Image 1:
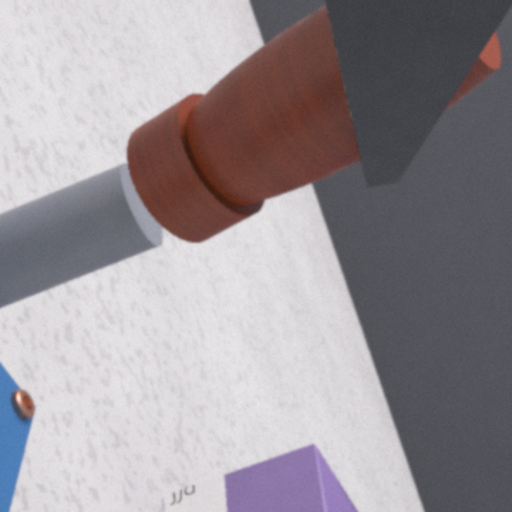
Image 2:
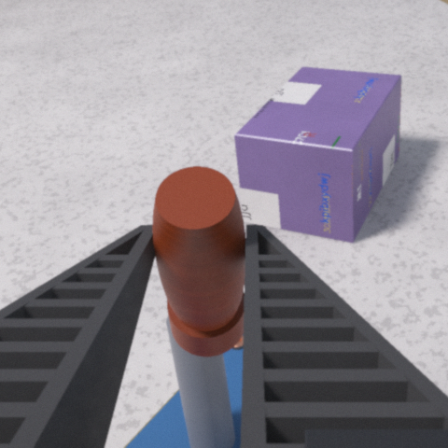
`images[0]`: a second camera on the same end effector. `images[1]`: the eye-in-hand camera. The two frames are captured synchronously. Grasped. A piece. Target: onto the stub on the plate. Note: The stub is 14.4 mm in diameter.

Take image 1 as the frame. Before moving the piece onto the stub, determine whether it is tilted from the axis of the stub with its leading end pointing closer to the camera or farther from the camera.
Farther
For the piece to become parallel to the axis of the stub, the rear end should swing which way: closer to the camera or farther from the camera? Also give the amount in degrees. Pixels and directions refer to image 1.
Farther, 19 degrees
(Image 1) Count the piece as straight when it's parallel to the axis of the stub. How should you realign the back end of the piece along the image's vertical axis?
Tilt it down
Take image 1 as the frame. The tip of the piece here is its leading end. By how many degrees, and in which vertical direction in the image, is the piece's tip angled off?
7° down
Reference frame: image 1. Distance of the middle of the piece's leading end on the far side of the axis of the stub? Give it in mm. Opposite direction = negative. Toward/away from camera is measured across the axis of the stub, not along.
-13.3
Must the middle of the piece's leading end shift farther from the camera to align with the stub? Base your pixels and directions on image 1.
Yes
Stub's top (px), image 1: (142, 204)
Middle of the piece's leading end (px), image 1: (172, 185)
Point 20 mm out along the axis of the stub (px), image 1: (253, 160)
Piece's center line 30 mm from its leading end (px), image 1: (332, 91)
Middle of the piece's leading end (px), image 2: (208, 322)
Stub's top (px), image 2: (192, 319)
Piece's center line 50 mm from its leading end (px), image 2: (195, 201)
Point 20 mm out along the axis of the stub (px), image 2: (182, 261)
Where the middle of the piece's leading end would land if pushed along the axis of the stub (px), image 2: (212, 348)
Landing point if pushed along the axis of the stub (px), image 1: (117, 207)
